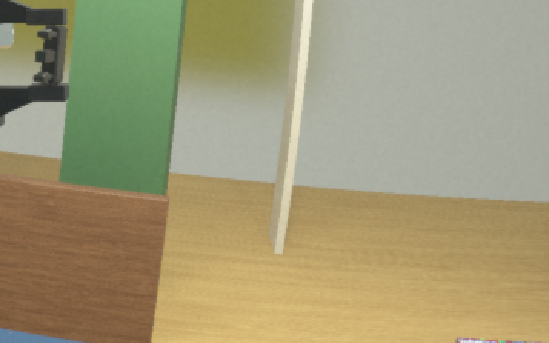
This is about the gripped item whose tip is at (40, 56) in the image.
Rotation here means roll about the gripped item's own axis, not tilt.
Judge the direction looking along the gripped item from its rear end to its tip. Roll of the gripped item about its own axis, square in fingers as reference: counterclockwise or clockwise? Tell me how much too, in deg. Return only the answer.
counterclockwise, 6.6°
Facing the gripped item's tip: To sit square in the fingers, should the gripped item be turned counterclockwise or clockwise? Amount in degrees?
counterclockwise, 6.6°
